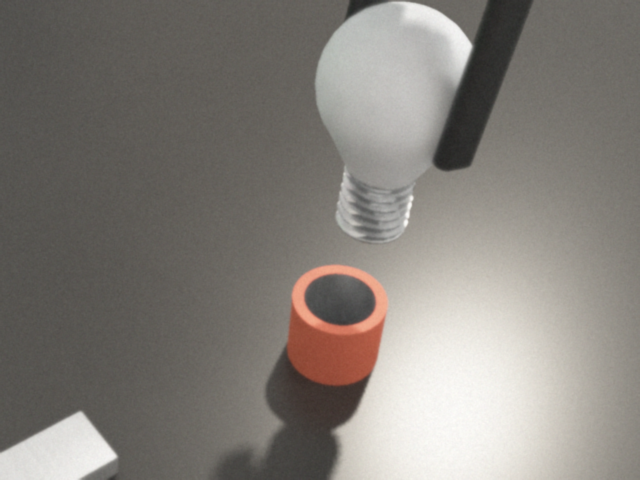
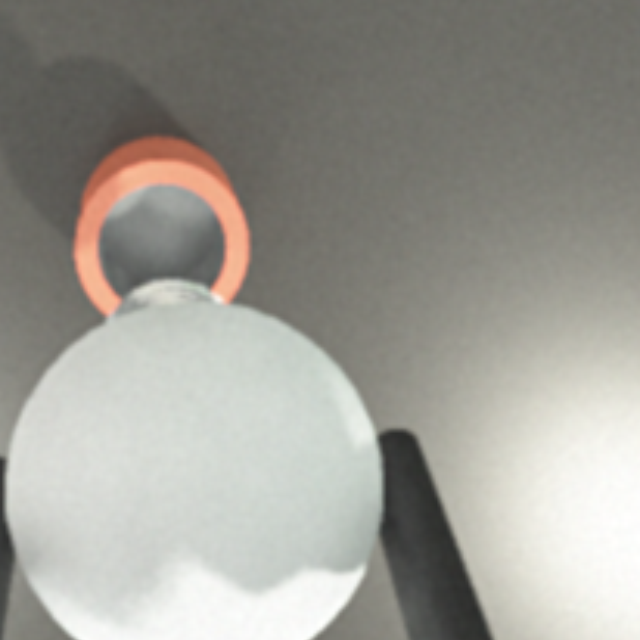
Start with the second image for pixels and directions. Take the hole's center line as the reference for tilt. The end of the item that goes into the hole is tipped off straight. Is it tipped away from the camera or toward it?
toward
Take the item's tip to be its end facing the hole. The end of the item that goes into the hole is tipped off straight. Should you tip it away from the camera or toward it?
away
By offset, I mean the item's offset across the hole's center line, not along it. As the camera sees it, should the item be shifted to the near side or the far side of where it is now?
the near side
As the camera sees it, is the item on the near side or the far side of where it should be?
the far side
